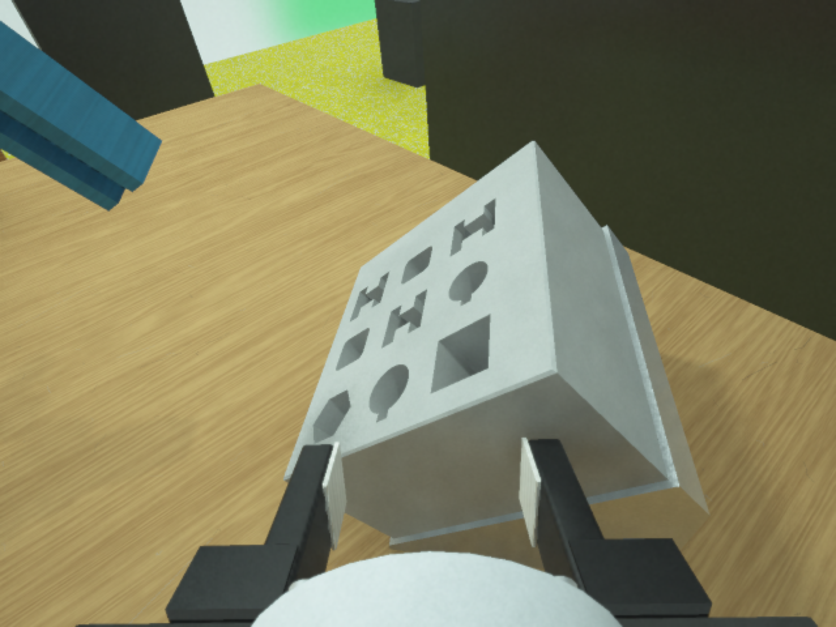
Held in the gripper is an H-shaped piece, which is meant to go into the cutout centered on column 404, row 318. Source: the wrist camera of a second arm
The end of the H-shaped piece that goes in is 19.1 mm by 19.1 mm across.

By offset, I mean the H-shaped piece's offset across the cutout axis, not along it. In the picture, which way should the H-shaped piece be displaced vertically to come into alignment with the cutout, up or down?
Up
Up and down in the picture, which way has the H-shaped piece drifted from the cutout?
Down
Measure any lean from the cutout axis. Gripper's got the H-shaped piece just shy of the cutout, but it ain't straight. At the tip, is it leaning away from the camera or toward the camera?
Away
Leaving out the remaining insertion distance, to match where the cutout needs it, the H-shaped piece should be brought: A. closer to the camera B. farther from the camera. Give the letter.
A
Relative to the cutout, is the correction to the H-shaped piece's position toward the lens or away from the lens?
Toward the lens
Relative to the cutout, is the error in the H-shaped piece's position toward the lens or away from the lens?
Away from the lens
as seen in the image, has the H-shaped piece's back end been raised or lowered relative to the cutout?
it's been lowered.
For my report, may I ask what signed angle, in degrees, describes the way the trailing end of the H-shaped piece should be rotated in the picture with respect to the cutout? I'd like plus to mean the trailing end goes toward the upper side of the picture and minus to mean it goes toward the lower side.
+3.3°
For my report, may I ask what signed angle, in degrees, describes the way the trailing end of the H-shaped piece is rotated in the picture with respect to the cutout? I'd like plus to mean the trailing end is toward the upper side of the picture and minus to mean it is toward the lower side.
-3.3°
